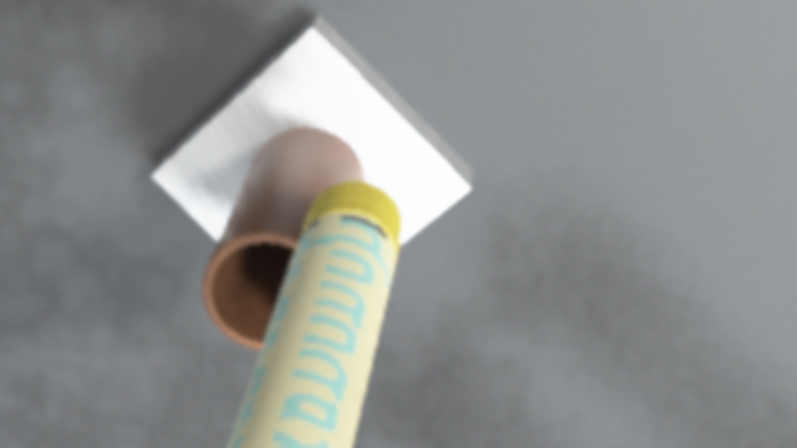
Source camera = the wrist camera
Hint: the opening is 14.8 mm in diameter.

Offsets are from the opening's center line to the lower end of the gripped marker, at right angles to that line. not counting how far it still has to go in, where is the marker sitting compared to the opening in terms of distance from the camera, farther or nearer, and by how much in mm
nearer, 13.2 mm

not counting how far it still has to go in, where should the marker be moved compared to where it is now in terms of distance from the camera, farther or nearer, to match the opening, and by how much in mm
farther, 13.2 mm

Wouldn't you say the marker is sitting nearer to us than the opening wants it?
Yes

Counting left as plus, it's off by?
-8.0 mm
